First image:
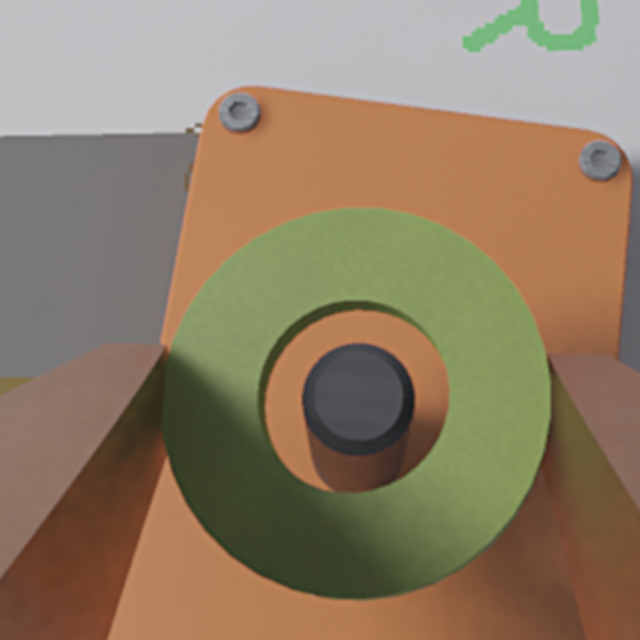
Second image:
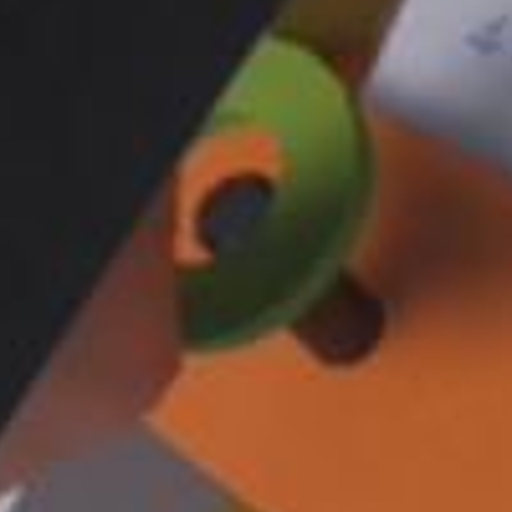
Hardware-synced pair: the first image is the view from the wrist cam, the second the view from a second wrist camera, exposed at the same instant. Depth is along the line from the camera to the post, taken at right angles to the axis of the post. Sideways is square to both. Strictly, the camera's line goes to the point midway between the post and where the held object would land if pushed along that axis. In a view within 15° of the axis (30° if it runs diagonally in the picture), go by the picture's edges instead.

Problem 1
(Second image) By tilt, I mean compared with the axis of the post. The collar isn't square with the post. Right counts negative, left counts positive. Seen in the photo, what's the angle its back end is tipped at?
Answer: 7°
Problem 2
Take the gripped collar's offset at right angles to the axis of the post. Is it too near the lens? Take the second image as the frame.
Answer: Yes
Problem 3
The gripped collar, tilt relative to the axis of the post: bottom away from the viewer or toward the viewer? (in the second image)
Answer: Away
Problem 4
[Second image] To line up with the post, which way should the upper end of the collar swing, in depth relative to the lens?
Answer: Away from the lens
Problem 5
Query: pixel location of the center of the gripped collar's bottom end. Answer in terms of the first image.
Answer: (358, 402)
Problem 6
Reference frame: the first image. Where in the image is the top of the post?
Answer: (358, 396)
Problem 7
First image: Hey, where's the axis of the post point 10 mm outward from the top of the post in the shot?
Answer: (359, 378)
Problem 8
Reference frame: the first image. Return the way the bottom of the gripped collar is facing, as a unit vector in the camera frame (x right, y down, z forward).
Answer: [0.11, 0.32, 0.94]
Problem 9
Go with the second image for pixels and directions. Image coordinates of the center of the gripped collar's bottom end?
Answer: (226, 199)
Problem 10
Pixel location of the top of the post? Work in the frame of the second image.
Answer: (229, 207)
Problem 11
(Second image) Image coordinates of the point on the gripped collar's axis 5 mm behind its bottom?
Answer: (206, 184)
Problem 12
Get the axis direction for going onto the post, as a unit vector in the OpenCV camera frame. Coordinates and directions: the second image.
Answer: [0.42, 0.43, 0.80]
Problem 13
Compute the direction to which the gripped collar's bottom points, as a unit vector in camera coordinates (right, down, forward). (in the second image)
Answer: [0.48, 0.32, 0.82]
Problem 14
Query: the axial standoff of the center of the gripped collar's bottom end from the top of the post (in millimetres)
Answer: 3 mm
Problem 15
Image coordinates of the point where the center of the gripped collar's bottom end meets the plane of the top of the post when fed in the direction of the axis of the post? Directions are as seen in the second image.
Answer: (236, 210)
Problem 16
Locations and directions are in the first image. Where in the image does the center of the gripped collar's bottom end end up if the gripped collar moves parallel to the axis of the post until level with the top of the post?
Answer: (358, 407)
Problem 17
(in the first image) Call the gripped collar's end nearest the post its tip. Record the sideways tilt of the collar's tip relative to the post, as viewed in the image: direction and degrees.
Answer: Right, 7°
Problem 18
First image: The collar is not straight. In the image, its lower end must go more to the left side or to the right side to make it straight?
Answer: left
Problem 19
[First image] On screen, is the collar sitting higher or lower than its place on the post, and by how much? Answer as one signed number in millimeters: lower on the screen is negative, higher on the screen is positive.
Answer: -1 mm
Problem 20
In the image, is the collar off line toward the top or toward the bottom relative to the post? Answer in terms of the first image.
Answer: Toward the bottom
